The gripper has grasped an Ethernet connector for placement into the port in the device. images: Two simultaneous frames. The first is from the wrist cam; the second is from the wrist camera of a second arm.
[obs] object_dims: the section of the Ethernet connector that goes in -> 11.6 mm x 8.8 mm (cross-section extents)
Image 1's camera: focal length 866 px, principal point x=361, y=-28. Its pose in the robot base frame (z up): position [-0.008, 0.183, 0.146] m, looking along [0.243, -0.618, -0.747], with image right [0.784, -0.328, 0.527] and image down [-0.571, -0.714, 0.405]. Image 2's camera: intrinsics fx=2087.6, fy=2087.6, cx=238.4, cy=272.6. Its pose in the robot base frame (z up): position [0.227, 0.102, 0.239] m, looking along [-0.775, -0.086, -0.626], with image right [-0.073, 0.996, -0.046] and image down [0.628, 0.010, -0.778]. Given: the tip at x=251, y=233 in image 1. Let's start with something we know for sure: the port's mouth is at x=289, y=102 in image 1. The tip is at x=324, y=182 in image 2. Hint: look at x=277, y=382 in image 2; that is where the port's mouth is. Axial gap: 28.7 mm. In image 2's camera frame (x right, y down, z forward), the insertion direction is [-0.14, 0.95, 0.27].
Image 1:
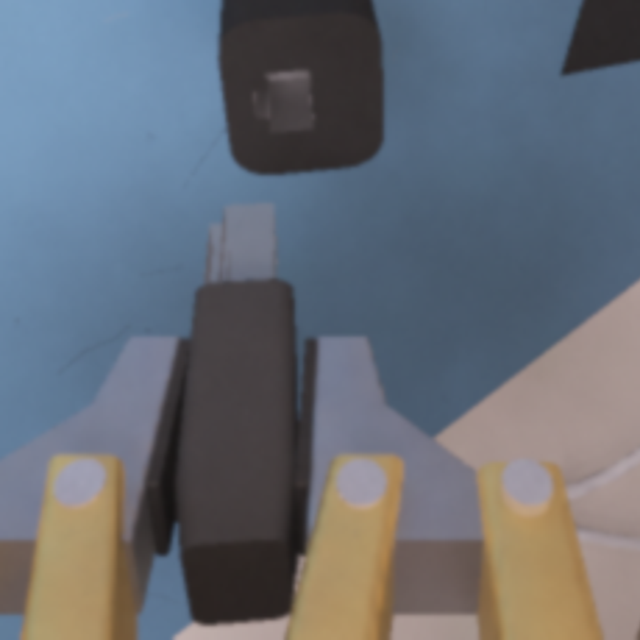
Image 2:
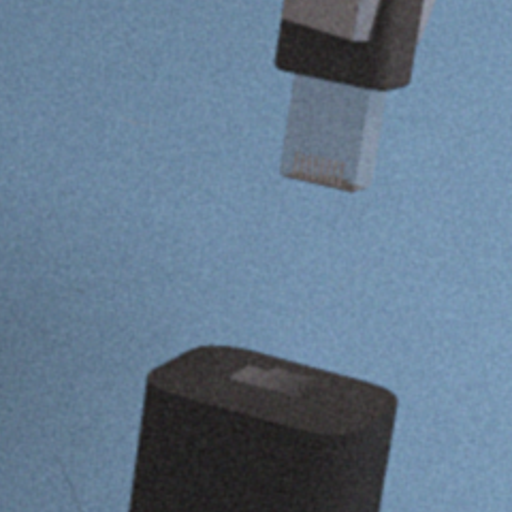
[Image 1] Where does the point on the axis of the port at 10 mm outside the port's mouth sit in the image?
x=292, y=141

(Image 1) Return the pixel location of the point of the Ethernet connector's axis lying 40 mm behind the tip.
x=239, y=543

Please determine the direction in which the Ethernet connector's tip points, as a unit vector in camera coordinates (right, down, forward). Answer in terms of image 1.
[-0.08, -0.49, 0.87]

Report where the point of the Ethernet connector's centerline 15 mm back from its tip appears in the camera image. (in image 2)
x=341, y=78

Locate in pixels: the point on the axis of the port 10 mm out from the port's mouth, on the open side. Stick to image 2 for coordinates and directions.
x=287, y=316

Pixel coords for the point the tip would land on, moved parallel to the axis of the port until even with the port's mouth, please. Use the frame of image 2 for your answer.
x=295, y=372

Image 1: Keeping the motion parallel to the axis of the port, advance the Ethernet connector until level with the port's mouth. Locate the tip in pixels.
x=251, y=104

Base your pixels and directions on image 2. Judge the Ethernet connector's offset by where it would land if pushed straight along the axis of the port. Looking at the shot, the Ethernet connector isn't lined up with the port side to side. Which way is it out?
Right

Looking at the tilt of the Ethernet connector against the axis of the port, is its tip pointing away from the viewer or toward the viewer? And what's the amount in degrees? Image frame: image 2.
toward, 1.9°

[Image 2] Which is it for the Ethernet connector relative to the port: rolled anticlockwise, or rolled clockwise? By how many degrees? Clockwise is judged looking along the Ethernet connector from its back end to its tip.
clockwise, 1.9°

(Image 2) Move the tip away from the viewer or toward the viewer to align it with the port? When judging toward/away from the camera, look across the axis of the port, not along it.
toward

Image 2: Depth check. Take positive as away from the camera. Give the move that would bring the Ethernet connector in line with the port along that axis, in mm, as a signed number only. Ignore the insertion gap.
-6

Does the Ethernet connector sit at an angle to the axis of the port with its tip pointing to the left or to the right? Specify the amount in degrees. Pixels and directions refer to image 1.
right, 1.8°

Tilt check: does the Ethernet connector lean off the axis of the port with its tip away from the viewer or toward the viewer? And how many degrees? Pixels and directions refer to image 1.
toward, 0.6°
